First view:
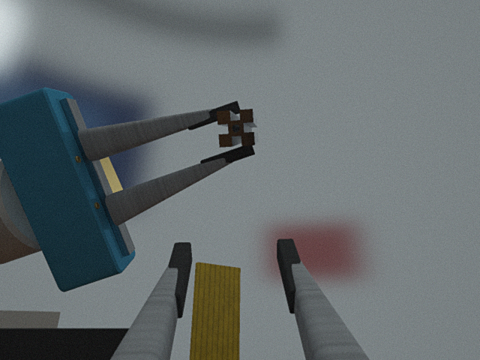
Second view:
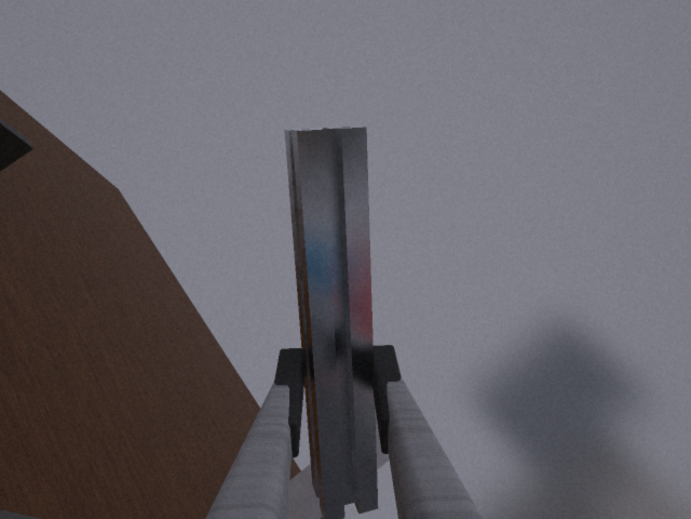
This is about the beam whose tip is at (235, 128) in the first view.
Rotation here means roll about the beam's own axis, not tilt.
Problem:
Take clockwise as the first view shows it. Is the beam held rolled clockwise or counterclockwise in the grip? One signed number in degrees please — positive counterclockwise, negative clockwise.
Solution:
-15.0
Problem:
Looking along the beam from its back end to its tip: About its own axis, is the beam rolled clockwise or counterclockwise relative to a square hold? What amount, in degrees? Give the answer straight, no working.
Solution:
Counterclockwise, 15.0°
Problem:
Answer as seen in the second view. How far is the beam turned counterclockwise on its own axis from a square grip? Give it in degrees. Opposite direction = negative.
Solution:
15.0
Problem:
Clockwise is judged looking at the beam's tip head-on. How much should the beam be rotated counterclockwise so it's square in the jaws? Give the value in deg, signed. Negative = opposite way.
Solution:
15.0
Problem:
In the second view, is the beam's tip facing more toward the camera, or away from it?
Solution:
Away
